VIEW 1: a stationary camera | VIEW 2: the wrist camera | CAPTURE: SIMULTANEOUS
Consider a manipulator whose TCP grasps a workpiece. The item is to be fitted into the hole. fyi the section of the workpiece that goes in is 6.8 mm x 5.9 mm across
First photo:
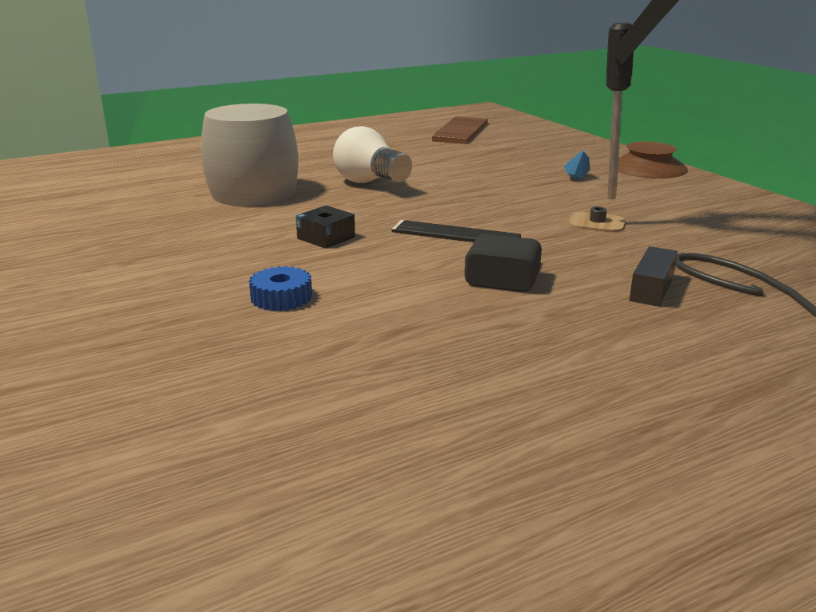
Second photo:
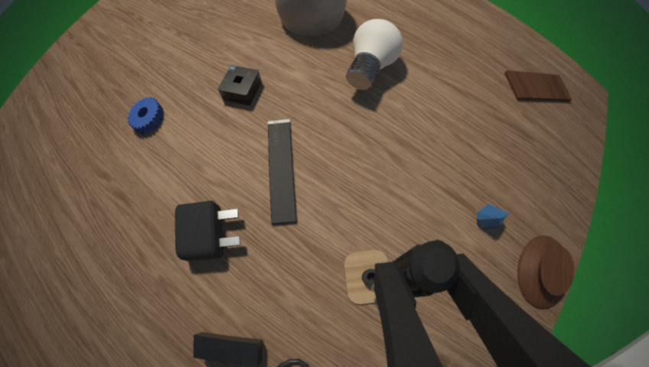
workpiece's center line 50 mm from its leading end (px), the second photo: (389, 283)
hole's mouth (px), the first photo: (598, 208)
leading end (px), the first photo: (611, 198)
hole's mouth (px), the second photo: (371, 276)
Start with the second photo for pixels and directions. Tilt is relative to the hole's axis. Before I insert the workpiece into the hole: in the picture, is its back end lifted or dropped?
Lifted
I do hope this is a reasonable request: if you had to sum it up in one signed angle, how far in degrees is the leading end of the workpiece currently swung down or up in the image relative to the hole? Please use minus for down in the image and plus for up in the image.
-3°
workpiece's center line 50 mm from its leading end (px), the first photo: (615, 133)
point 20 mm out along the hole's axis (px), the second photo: (375, 275)
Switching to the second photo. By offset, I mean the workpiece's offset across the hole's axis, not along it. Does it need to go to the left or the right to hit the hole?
left
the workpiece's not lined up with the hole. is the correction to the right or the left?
to the left
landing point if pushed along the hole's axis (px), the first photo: (610, 210)
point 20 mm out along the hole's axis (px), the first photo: (601, 184)
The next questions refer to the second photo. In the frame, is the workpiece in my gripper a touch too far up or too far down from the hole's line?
down
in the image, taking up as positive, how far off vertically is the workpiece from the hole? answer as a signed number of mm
-8.6 mm
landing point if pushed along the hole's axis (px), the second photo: (373, 288)
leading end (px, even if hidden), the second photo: (375, 288)
